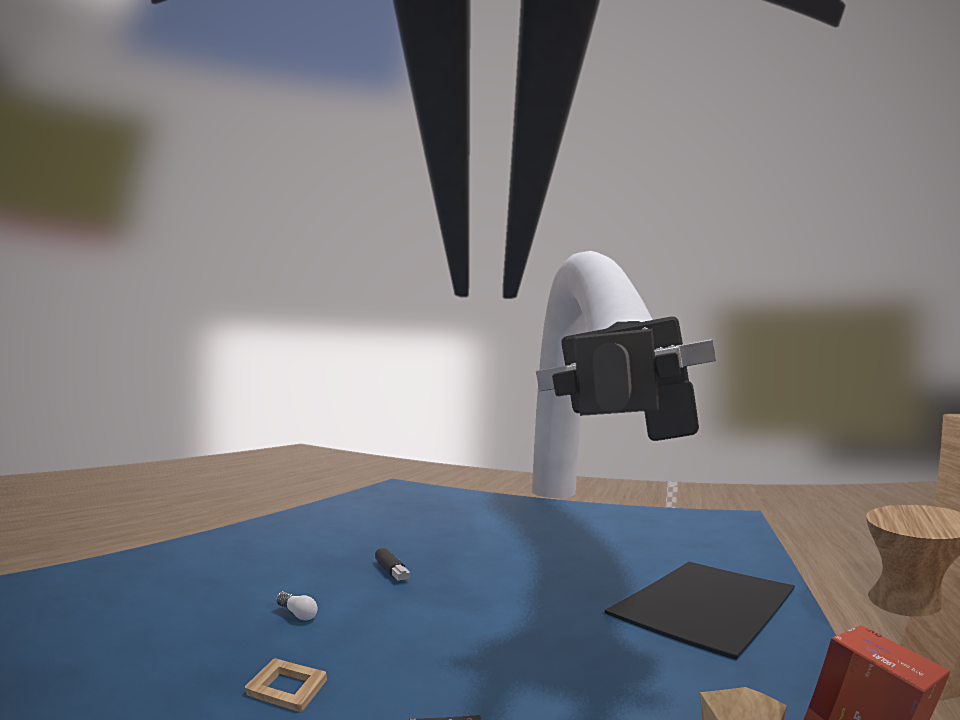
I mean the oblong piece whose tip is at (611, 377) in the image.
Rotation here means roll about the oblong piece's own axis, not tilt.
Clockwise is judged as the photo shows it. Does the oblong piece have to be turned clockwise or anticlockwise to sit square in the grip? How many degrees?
anticlockwise, 4.8°
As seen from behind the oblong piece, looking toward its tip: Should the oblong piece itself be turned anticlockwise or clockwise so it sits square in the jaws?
clockwise
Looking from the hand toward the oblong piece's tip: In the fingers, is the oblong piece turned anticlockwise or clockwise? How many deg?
anticlockwise, 4.8°
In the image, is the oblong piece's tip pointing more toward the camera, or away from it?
toward
